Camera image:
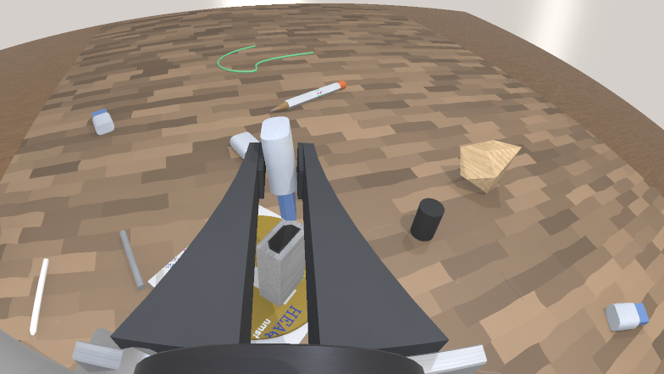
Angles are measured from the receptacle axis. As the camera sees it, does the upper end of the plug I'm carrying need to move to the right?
Yes
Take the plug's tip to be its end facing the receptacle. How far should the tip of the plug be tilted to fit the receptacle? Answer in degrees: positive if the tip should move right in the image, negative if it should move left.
-9°
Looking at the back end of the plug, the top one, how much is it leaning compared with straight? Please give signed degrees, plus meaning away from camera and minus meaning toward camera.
+5°
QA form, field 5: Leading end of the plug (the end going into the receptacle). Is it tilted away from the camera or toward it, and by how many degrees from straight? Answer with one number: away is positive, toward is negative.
-5°
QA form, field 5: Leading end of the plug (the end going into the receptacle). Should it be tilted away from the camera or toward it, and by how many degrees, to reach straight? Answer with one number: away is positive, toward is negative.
5°
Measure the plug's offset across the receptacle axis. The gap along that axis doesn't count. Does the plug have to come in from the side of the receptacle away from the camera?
Yes
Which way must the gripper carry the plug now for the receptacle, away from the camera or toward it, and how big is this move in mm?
Toward the camera, 4 mm.
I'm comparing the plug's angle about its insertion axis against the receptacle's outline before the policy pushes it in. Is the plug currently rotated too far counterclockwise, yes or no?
Yes.
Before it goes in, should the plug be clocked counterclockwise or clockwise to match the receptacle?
clockwise
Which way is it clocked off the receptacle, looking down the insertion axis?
Counterclockwise
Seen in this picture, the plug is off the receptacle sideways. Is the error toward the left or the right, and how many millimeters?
Toward the right, 3 mm
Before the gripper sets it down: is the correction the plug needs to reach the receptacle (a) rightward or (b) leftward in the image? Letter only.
b
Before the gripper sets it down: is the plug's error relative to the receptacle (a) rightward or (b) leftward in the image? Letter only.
a
